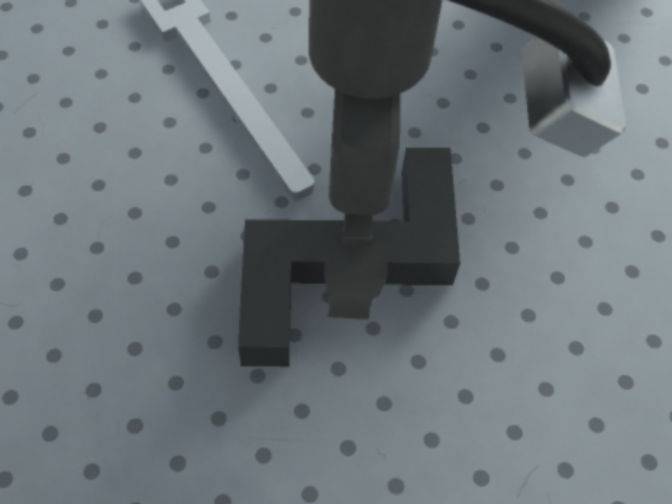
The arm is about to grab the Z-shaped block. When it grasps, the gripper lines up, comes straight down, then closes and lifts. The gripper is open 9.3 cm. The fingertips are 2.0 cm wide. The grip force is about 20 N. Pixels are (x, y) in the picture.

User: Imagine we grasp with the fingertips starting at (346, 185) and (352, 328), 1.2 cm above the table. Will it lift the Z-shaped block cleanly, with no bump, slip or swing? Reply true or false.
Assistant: true
